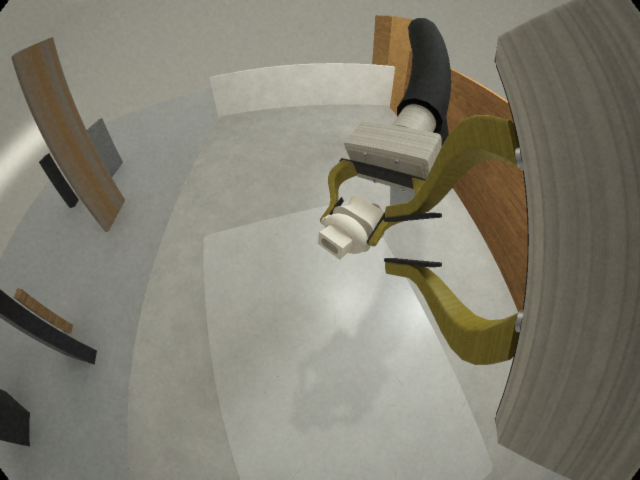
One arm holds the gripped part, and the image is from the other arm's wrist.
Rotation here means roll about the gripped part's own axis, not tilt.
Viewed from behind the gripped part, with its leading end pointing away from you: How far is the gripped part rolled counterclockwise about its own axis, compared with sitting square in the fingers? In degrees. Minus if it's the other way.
13
